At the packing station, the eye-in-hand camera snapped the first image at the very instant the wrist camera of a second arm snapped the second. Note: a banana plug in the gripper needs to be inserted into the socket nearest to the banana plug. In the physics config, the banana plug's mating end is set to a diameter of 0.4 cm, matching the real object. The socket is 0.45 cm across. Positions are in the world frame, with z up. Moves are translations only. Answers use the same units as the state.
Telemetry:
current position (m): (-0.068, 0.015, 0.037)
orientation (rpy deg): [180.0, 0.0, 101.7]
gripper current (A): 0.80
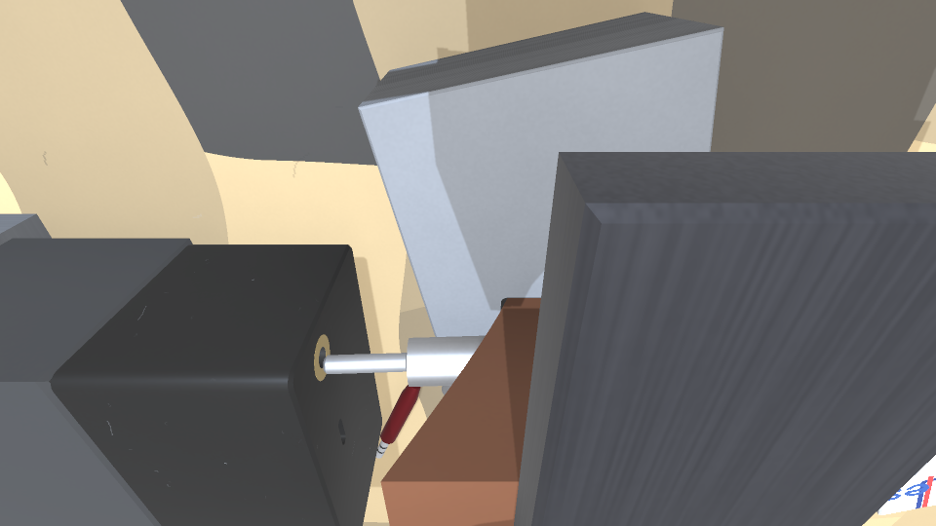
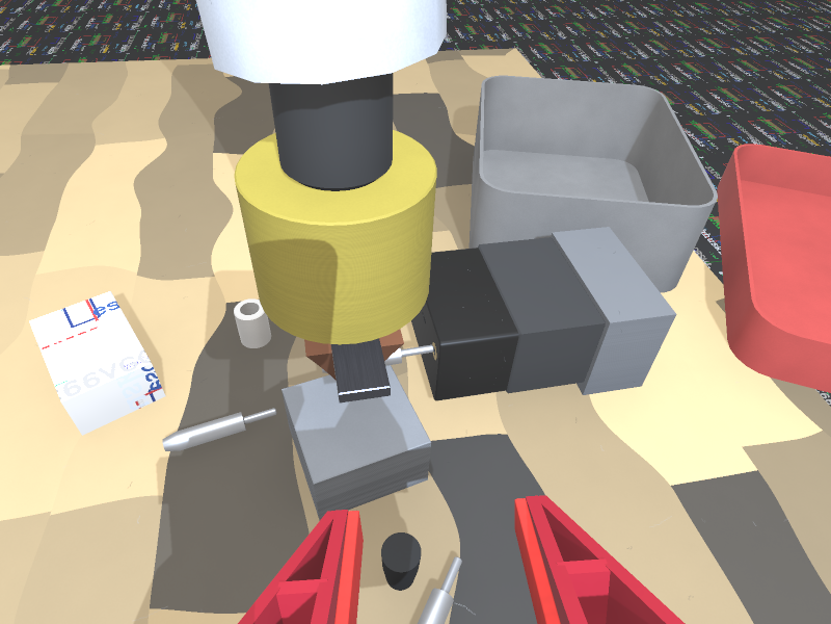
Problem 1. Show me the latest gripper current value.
0.80 A
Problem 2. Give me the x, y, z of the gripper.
(-0.068, 0.015, 0.037)
